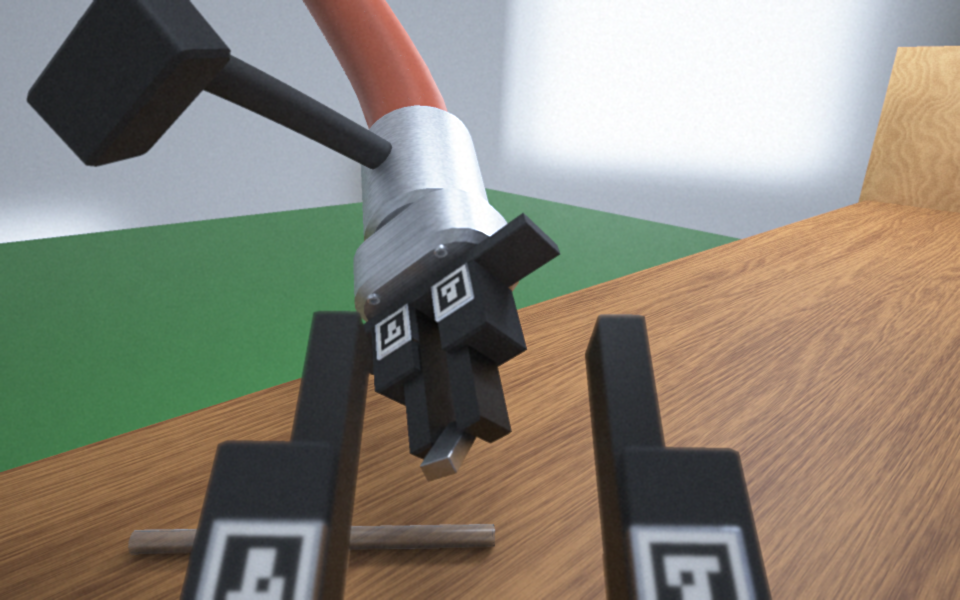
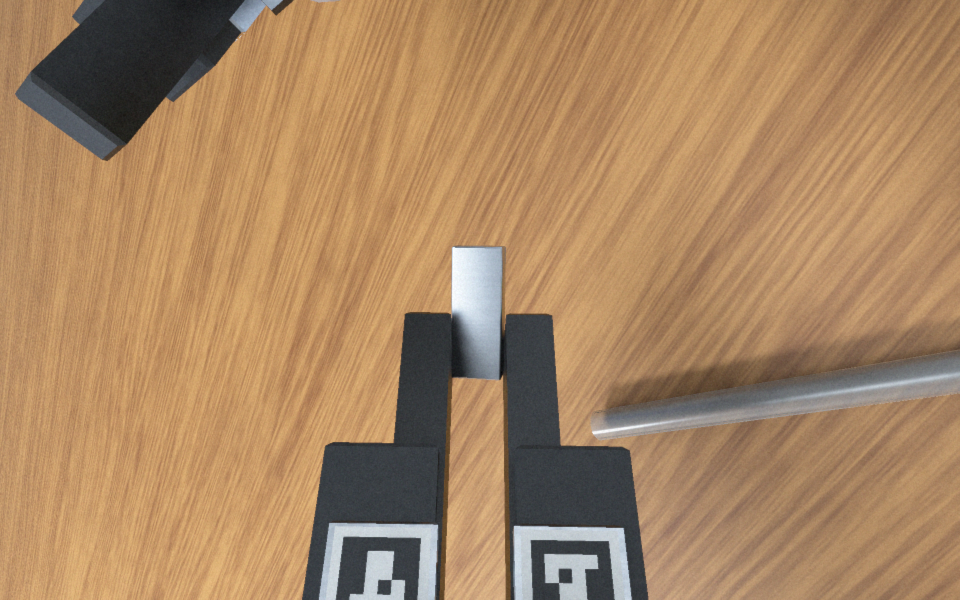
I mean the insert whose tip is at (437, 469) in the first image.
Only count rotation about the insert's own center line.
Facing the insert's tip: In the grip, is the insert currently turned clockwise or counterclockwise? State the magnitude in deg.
clockwise, 9 deg
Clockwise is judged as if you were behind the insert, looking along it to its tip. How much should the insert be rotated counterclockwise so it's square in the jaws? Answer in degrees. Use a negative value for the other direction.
-9
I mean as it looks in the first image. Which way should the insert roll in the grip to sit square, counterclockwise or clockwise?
counterclockwise
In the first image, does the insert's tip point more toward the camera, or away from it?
toward
